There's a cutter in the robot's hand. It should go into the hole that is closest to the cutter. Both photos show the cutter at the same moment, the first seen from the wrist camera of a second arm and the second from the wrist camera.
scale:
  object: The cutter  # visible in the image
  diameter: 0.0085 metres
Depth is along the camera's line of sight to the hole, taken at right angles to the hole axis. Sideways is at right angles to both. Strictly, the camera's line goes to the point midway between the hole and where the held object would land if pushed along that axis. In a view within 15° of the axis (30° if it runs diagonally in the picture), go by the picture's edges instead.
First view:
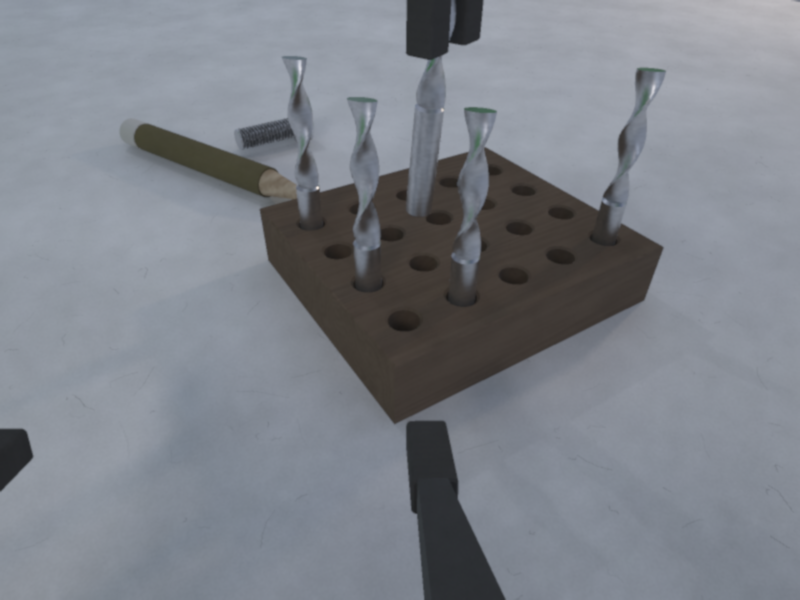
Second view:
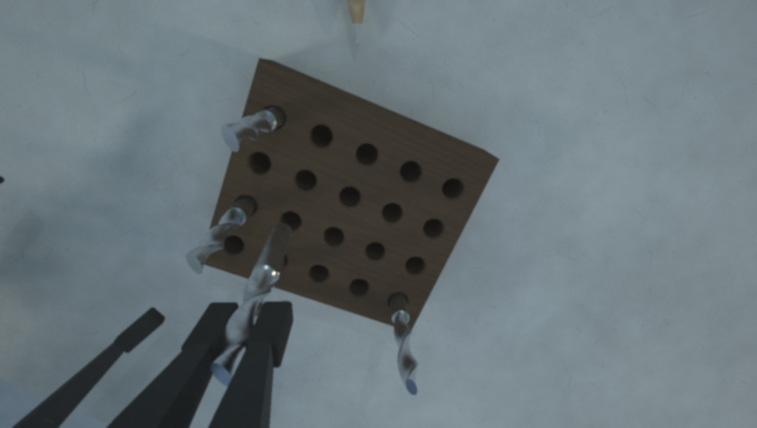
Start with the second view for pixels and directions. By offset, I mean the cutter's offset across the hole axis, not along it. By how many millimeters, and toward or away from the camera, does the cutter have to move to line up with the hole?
2.6 mm away from the camera.

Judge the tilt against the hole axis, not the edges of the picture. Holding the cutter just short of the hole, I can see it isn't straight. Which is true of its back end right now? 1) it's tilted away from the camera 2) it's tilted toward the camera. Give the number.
1

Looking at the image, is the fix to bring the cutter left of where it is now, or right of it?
The fix is to bring it right.

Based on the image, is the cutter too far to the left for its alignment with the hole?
Yes

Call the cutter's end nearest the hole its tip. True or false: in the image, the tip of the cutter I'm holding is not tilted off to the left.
False

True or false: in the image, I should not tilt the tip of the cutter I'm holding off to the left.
True

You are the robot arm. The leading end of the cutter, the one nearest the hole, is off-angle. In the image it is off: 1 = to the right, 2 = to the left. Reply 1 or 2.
2
